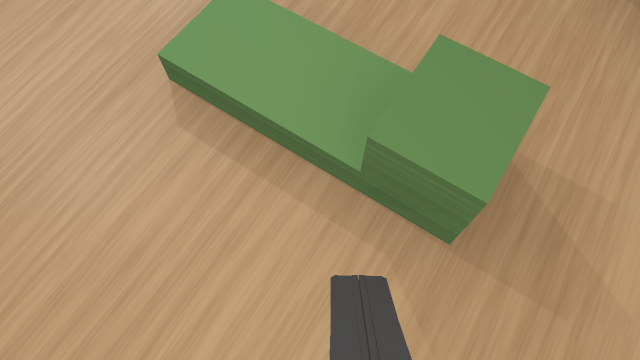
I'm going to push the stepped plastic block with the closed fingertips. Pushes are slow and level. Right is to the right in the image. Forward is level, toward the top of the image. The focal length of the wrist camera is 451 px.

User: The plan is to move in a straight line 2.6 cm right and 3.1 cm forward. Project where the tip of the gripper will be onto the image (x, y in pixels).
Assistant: [443, 174]

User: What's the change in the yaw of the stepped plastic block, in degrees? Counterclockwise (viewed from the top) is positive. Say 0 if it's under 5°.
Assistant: 8

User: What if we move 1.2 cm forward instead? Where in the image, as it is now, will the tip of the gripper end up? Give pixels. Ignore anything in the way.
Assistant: [354, 237]
